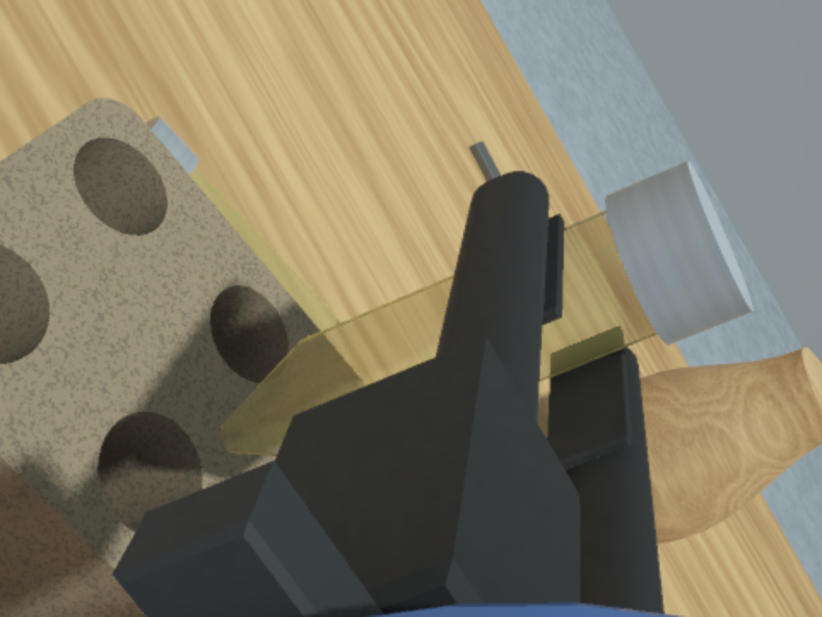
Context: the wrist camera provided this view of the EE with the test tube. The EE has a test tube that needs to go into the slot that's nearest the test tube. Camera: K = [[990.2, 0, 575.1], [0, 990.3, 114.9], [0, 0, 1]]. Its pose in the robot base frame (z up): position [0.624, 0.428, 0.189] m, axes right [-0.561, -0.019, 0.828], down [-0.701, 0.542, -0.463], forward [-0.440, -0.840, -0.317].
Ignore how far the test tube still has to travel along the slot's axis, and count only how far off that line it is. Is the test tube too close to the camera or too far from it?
Too far
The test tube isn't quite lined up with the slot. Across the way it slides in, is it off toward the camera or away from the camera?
away
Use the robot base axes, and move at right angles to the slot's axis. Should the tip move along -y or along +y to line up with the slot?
+y
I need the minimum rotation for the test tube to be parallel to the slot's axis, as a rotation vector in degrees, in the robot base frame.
[-6, 9, 0]
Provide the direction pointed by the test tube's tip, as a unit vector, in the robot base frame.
[0.16, 0.11, -0.98]
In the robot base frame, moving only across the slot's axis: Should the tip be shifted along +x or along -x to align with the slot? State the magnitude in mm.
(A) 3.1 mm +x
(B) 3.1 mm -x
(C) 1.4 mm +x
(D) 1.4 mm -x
C
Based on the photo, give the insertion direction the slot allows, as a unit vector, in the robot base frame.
[0.00, 0.00, -1.00]
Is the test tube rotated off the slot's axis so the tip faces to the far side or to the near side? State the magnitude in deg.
11 degrees to the near side
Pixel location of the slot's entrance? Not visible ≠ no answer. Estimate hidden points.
[152, 472]
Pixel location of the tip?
[229, 437]
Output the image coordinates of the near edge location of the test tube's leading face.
[221, 442]
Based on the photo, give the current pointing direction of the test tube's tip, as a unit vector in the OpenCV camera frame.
[-0.90, 0.40, 0.15]
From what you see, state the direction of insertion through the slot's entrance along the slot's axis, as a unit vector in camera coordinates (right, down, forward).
[-0.83, 0.46, 0.32]
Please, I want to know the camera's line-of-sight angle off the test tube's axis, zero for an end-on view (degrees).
58
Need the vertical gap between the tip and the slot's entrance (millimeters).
17.1
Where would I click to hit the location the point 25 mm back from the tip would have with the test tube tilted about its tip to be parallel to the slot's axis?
[338, 382]
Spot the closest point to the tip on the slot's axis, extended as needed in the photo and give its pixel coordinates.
[222, 437]
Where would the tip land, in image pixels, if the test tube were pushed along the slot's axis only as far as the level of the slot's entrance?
[161, 472]
